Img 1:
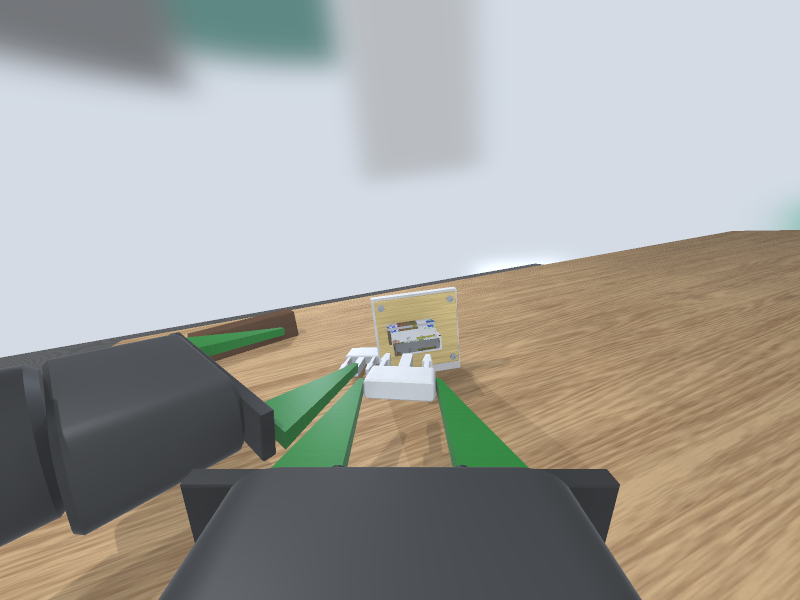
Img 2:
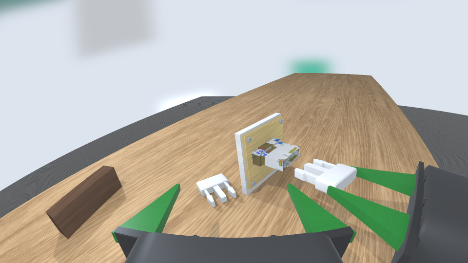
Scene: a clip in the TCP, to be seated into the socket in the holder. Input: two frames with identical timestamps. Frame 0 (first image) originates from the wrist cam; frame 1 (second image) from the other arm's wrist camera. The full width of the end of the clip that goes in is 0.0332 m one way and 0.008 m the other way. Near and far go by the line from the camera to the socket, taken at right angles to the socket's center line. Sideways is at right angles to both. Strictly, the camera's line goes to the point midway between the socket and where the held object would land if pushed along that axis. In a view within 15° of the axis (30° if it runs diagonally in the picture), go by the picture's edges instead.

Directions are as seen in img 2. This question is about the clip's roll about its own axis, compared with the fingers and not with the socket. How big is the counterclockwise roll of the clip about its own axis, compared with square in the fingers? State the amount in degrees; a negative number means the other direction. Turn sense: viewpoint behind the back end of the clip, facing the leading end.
1
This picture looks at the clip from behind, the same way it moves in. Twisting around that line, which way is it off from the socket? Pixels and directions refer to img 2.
Clockwise.
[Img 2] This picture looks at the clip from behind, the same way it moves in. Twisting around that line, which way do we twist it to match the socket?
Counterclockwise.
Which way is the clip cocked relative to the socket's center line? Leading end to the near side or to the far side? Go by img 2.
far side
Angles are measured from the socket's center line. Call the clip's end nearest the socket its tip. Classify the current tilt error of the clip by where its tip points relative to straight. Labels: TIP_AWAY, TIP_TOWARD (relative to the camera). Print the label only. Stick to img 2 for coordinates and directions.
TIP_AWAY
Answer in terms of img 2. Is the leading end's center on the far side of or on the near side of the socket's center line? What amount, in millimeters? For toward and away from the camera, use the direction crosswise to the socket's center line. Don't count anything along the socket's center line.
9.9 mm to the near side
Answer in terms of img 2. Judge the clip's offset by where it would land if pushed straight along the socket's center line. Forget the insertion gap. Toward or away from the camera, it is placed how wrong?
Too much toward the camera
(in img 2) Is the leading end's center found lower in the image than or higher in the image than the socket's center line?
lower
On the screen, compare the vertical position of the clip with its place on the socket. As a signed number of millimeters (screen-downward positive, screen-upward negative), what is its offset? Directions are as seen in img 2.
+4.7 mm
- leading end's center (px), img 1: (407, 359)
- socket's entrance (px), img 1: (418, 346)
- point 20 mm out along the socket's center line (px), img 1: (423, 358)
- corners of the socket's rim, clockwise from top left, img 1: (395, 344), (439, 337), (440, 348), (396, 354)
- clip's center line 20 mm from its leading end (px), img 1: (404, 371)
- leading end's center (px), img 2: (305, 167)
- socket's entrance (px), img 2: (291, 158)
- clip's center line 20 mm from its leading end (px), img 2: (322, 173)
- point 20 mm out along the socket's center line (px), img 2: (309, 163)
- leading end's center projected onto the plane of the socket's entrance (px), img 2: (286, 161)
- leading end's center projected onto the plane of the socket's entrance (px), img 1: (403, 346)
